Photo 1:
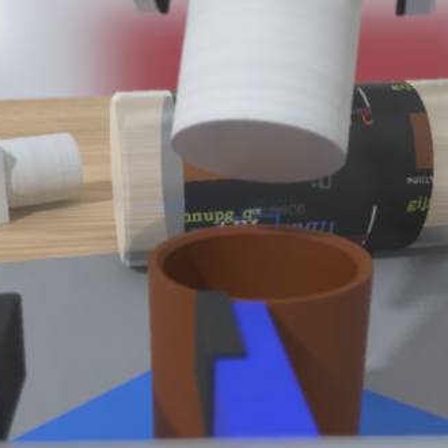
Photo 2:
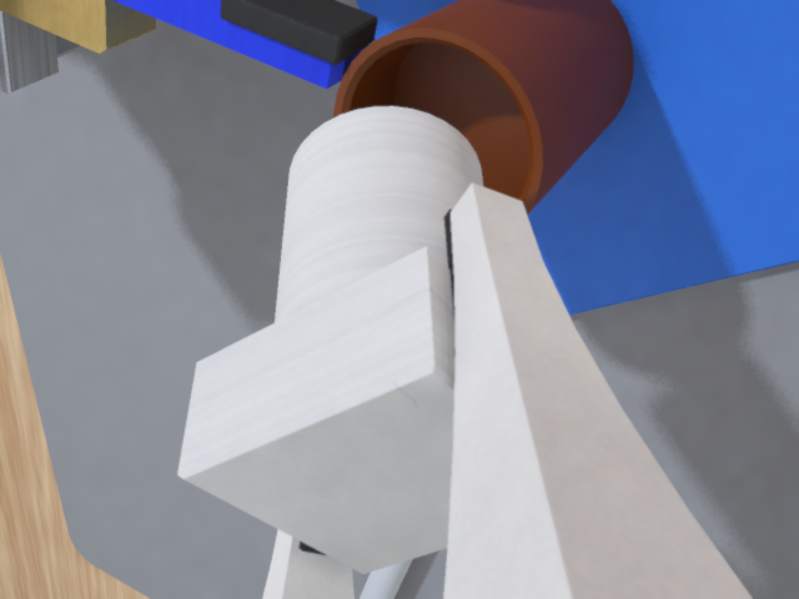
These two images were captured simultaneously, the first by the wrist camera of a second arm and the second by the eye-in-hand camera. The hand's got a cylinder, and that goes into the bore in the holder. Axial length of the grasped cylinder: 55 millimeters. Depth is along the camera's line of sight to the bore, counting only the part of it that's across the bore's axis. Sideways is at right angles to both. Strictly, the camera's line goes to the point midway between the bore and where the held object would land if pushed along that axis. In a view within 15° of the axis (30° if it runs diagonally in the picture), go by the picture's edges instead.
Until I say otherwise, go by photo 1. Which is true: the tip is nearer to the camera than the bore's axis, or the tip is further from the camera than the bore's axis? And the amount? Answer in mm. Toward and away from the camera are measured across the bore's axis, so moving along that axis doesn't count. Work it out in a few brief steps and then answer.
Photo 1: tip at [257, 153], bore at [259, 258]
Photo 2: tip at [385, 186], bore at [431, 147]
Let g be the gap along the axis, d the offset away from photo 1's camera, and s the offset to the right in photo 1
s ≈ -0.9 mm
In photo 1 it looks 18.8 mm out along the axis: 0.94 g + 0.35 d = 18.8
In photo 2 it looks 0.6 mm across the axis (down is positive): 0.9 d + 0.44 s = 0.6
Solving: g = 19.6 mm, d = 1.1 mm
=> Further, 1.1 mm
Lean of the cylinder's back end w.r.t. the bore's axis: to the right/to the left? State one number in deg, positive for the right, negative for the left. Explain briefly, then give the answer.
Tip at [257, 153]
20 mm back along its center line: [269, 49]
If it were straight, that would be at [260, 36]
The difference has a component of 10.0 px to the right
At about 5.7 px/mm, that's 10.0 / 5.7 = 1.8 mm
Its back end leans asin(1.8 / 20) = 5° that way, so its tip points to the left
=> 5
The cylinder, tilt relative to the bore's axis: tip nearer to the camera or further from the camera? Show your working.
If it were straight, the cylinder would be seen about 77° from end-on
It's seen about 110° from end-on
Its back end leans 110 - 77 = 33° further from the camera, so its tip points nearer to the camera
=> Nearer
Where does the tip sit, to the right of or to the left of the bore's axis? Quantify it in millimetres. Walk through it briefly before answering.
Tip at [257, 153], bore at [259, 258]
Gap along the axis ≈ 19.6 mm
Pushed straight in, it lands at [254, 256]
Its miss has a component of 4.8 px to the left
Scale that way ≈ 5.32 px/mm
Offset = 4.8 / 5.32 = 0.9 mm
=> Left, 0.9 mm
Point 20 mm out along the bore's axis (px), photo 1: [262, 153]
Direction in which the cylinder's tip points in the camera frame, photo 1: [-0.13, 0.98, -0.14]
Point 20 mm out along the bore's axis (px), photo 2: [377, 188]
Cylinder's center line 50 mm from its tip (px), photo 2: [391, 457]
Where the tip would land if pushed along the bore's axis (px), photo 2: [438, 146]
